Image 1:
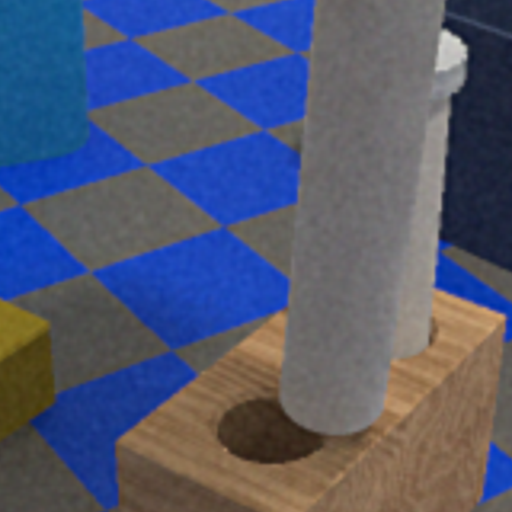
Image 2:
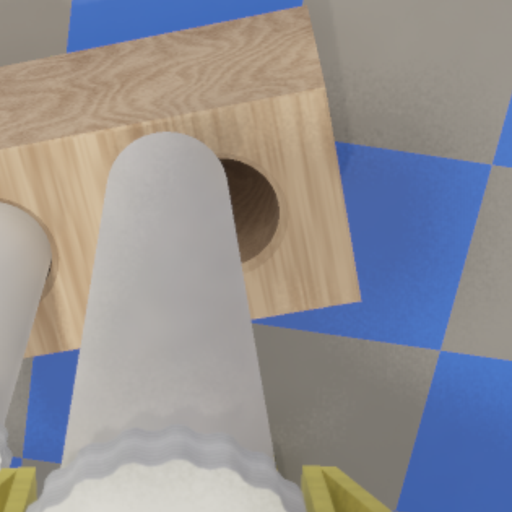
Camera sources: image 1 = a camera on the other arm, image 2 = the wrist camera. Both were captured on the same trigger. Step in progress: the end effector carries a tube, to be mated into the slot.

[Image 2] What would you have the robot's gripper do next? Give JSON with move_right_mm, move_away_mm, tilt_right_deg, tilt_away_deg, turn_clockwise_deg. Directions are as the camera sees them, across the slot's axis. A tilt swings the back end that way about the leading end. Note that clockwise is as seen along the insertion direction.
{"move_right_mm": 9.1, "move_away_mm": 6.9, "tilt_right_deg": -2, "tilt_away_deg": 7, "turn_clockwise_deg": 0}
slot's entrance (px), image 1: (270, 424)
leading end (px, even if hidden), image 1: (331, 400)
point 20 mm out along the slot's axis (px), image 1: (272, 339)
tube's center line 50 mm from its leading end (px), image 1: (357, 188)
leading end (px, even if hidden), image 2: (167, 189)
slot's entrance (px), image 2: (219, 217)
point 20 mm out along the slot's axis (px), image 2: (219, 269)
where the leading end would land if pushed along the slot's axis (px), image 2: (168, 176)
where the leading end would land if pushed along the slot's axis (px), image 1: (330, 423)
